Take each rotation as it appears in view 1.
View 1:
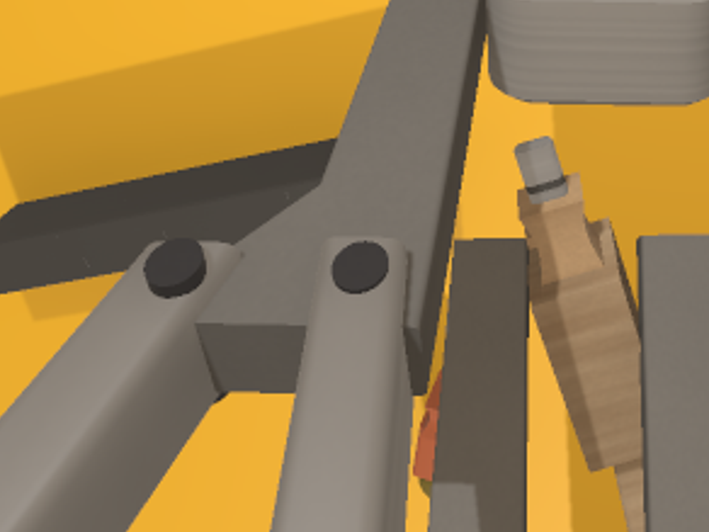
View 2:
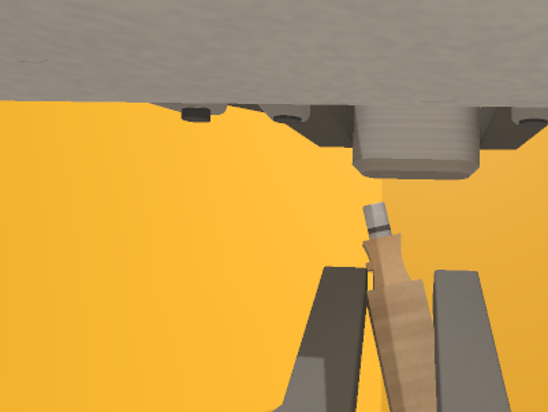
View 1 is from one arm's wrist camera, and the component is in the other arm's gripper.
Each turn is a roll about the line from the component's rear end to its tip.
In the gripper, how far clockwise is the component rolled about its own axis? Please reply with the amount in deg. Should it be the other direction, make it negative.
-5.0
